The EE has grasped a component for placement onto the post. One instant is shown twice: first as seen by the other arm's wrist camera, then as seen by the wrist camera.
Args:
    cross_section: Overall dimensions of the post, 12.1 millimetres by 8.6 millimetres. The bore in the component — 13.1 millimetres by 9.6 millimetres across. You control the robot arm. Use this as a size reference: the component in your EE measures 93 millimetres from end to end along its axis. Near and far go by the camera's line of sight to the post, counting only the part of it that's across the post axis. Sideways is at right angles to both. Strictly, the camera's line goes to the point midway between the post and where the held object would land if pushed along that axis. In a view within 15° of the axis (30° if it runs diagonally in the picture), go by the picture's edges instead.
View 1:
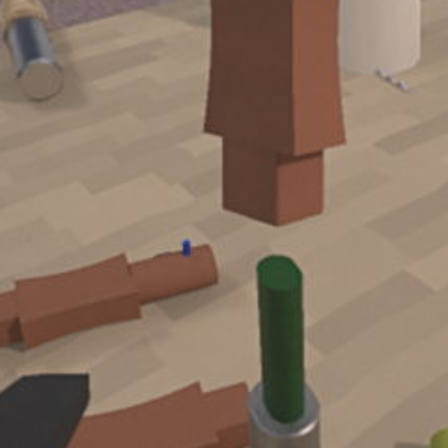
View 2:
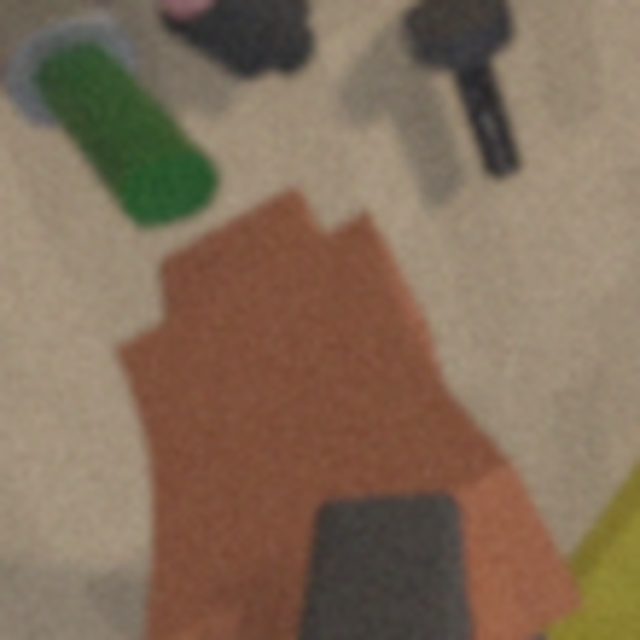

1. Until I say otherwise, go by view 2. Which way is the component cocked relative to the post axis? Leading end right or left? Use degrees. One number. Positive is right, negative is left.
9

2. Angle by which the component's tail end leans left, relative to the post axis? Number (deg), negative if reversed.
9

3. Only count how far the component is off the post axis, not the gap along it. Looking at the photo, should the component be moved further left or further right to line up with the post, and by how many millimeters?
Further left, 1.1 mm

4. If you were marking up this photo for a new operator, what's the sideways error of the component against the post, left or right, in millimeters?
Right, 1.1 mm

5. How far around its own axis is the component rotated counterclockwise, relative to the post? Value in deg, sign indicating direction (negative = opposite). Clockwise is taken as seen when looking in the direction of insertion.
19

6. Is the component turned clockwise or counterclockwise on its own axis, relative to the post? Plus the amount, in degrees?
19 degrees counterclockwise

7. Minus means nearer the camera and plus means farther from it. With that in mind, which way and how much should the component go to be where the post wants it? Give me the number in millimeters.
-2.9 mm

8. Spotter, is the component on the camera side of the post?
No

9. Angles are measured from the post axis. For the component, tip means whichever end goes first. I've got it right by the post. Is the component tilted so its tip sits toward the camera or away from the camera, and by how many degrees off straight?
Tip away from the camera, 15°

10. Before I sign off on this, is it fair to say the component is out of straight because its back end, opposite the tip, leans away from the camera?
No
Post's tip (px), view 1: (279, 271)
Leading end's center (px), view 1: (272, 210)
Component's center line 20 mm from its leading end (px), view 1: (272, 112)
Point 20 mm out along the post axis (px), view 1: (276, 193)
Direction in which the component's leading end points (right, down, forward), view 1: [-0.01, 0.99, 0.17]
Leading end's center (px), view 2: (254, 272)
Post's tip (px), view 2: (171, 190)
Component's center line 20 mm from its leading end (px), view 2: (281, 360)
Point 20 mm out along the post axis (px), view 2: (239, 272)
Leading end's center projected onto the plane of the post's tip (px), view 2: (192, 200)
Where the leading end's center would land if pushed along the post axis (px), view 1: (275, 281)
